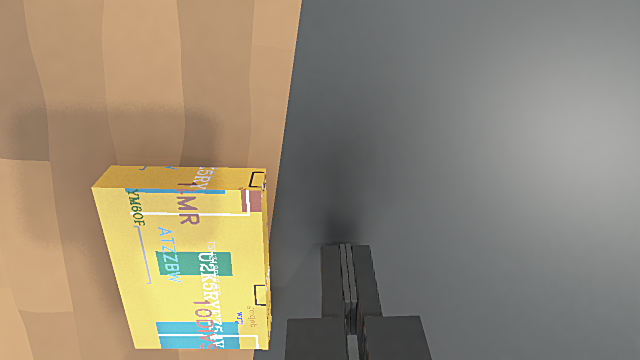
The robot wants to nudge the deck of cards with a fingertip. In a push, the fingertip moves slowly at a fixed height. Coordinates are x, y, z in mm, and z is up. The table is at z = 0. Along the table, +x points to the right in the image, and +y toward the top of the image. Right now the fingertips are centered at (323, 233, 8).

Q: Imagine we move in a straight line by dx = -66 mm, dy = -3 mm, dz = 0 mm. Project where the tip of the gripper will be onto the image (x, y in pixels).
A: (188, 265)

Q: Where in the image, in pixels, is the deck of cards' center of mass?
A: (195, 264)

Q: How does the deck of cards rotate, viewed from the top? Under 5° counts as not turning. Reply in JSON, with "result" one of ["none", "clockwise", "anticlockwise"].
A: {"result": "none"}

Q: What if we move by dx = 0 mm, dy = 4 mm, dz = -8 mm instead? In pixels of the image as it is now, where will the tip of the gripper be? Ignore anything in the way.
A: (343, 241)

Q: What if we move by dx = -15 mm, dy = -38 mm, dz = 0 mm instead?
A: (310, 323)
